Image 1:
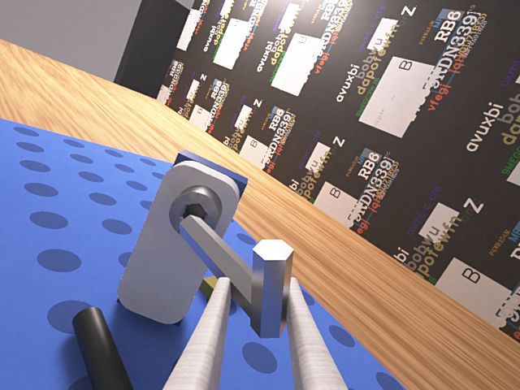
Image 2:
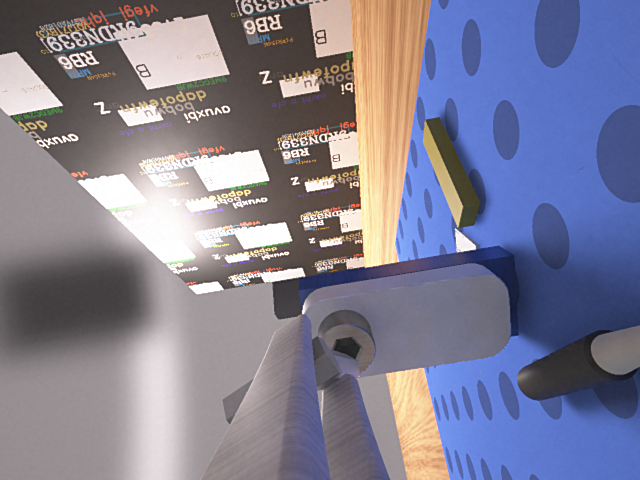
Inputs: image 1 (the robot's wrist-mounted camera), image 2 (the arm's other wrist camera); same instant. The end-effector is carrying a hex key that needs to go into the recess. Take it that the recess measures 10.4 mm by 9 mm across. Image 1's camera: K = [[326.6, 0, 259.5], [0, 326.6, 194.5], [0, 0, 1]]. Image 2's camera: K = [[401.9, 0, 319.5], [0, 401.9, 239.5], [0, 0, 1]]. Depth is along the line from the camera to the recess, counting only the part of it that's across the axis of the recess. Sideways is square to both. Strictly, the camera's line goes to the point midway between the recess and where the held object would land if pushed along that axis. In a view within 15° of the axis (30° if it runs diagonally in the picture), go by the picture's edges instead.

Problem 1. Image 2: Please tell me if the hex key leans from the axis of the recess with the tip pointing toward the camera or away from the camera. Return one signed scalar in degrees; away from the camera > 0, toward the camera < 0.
33.8

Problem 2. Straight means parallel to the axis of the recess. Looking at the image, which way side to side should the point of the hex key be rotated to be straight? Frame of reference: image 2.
Left

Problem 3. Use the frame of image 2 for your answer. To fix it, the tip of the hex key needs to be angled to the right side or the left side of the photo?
It needs to be angled to the left side.
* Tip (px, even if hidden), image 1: [189, 225]
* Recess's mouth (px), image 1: [193, 216]
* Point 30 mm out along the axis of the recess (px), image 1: [176, 243]
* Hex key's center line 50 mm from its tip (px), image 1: [260, 301]
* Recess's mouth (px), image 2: [346, 351]
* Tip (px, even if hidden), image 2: [346, 369]
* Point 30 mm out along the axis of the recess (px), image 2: [353, 403]
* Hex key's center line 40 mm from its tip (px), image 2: [323, 368]
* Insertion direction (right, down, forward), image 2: [0.00, -0.25, 0.97]
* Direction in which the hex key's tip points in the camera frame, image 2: [0.20, 0.31, 0.93]
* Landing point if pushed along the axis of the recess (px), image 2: [344, 349]
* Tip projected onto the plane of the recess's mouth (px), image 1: [195, 215]
